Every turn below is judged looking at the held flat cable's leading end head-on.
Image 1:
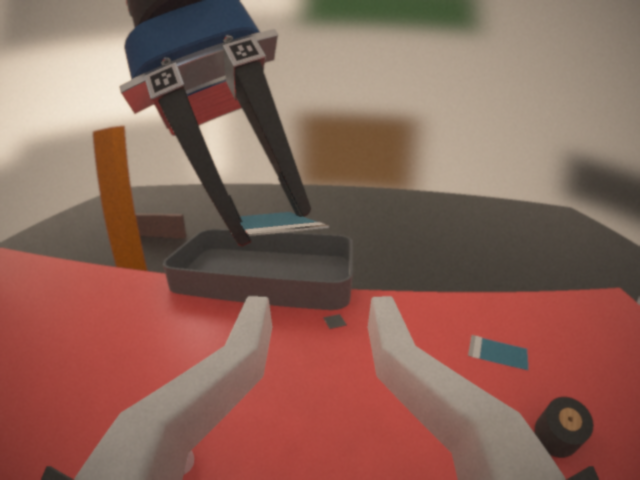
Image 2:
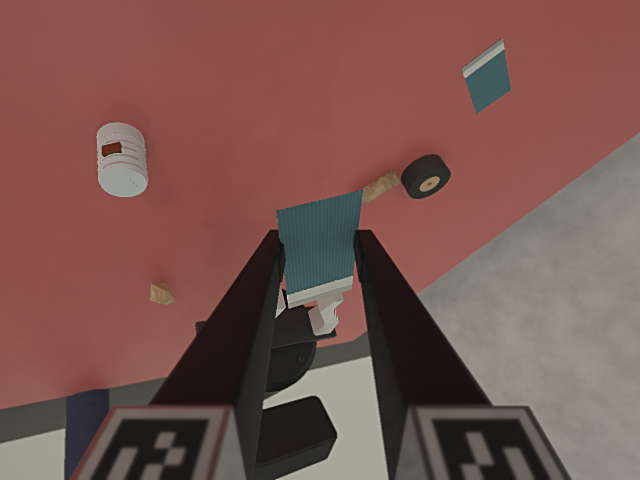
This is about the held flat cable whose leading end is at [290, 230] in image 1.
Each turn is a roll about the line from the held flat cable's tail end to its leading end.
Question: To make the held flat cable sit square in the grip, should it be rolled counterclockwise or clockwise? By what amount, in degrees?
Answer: 20° counterclockwise
